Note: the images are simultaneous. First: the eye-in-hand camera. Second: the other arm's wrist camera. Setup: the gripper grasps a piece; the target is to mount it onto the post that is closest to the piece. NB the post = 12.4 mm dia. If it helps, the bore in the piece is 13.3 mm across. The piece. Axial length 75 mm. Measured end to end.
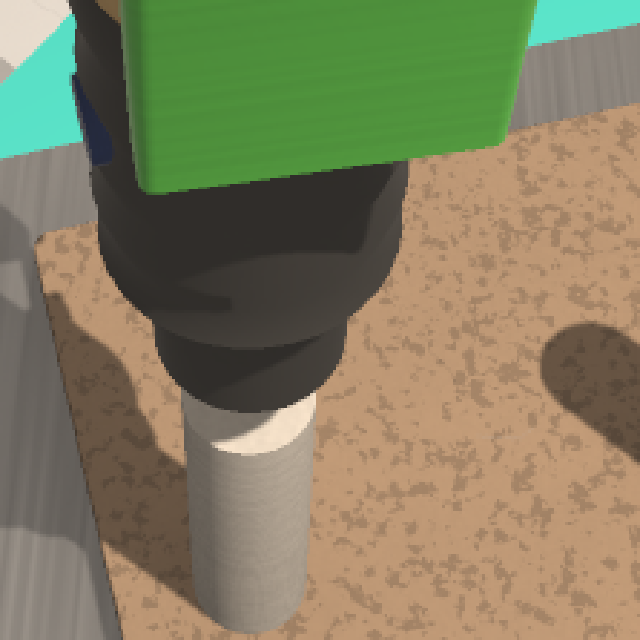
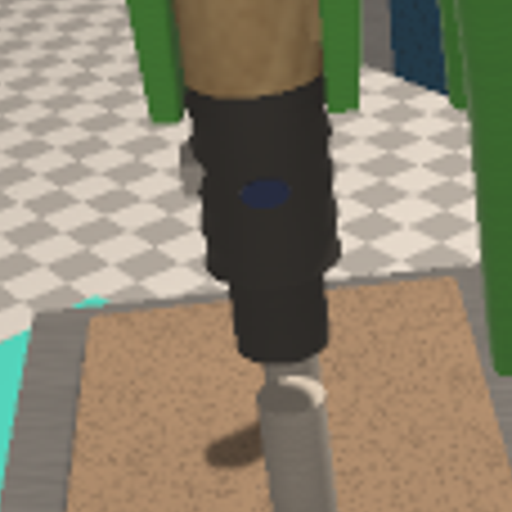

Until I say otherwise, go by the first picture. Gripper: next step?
It's lined up and straight, so push it straight on.
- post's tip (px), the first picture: (248, 393)
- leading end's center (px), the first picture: (250, 328)
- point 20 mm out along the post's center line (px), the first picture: (247, 274)
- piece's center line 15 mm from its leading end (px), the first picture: (249, 231)
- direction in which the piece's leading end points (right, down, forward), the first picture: [0.03, 0.61, 0.79]
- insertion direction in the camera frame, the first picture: [0.03, 0.61, 0.79]
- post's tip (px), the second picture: (290, 395)
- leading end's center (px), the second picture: (283, 341)
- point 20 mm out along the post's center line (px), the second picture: (278, 296)
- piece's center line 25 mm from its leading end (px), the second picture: (268, 211)
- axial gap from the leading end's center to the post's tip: 11.1 mm
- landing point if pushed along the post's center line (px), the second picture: (289, 394)
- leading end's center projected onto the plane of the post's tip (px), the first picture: (250, 391)
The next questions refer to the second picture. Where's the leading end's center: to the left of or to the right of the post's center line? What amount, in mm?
left, 0.1 mm
